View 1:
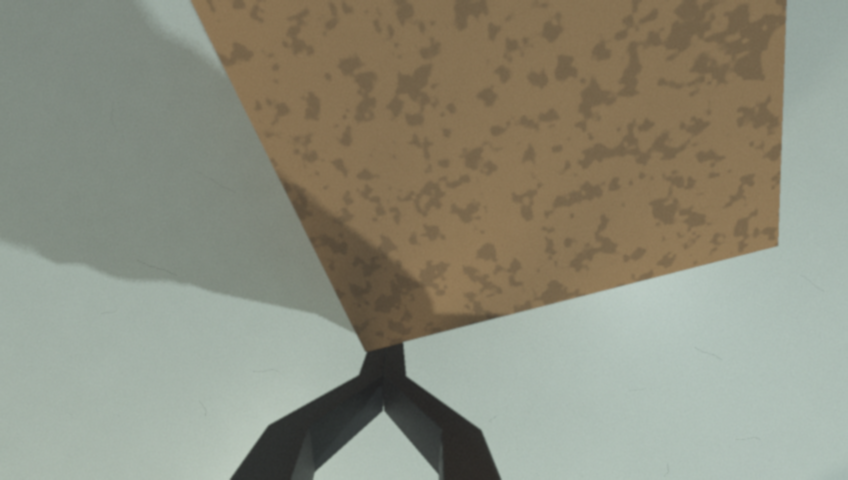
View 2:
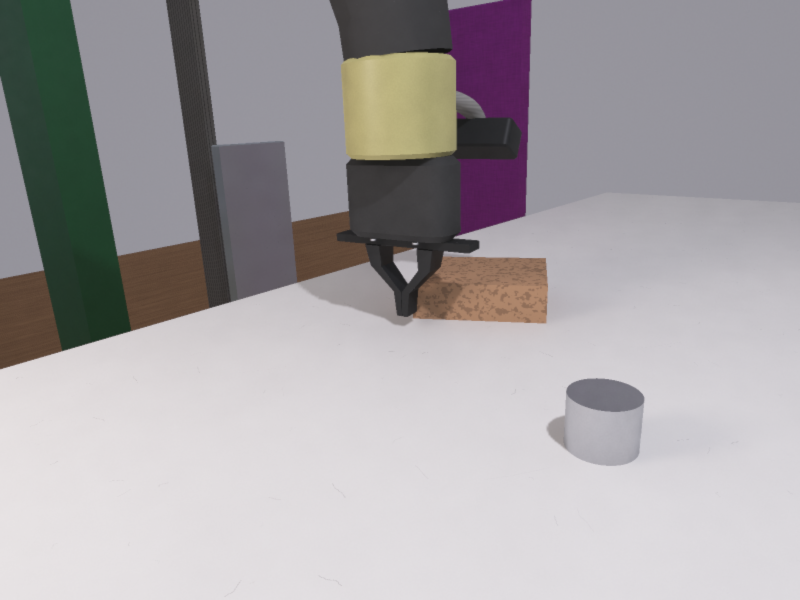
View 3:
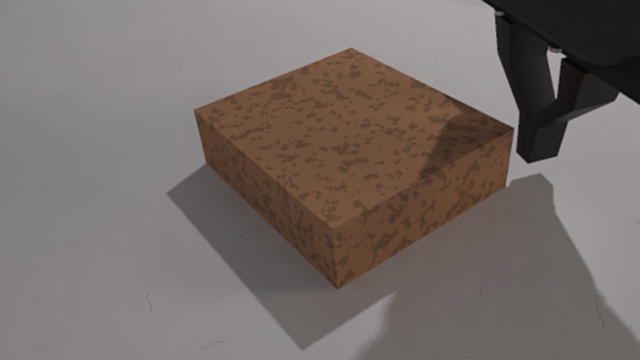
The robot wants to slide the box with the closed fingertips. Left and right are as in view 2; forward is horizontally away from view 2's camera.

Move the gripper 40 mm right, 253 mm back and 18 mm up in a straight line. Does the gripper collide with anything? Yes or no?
No
